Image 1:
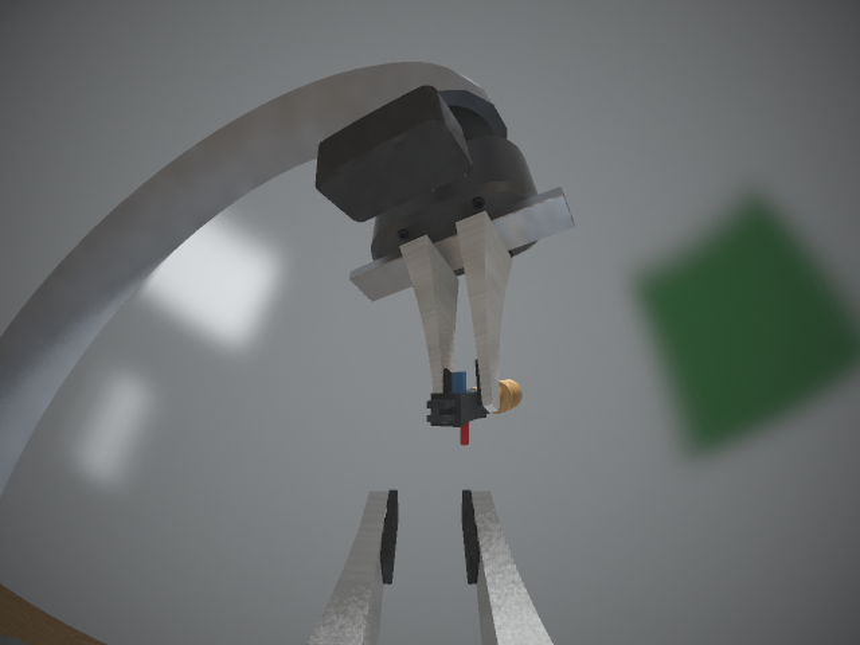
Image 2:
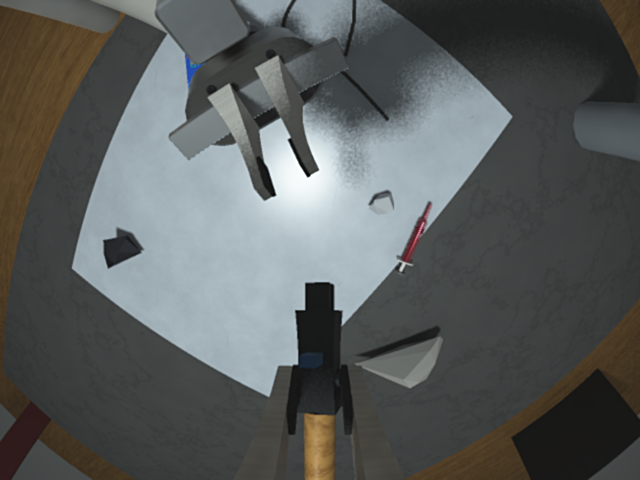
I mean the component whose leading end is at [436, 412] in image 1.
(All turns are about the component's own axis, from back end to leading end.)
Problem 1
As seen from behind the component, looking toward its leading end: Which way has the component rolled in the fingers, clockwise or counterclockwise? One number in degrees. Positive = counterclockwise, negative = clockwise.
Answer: 14.4
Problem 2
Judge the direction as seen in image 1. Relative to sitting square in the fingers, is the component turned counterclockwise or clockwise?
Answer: Clockwise
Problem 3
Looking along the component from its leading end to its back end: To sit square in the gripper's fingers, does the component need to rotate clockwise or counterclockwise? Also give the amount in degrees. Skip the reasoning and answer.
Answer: Counterclockwise, 14.4 degrees
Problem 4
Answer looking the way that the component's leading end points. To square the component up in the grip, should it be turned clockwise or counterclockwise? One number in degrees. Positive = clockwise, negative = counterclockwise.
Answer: 14.4
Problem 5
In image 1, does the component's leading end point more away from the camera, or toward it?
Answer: Toward
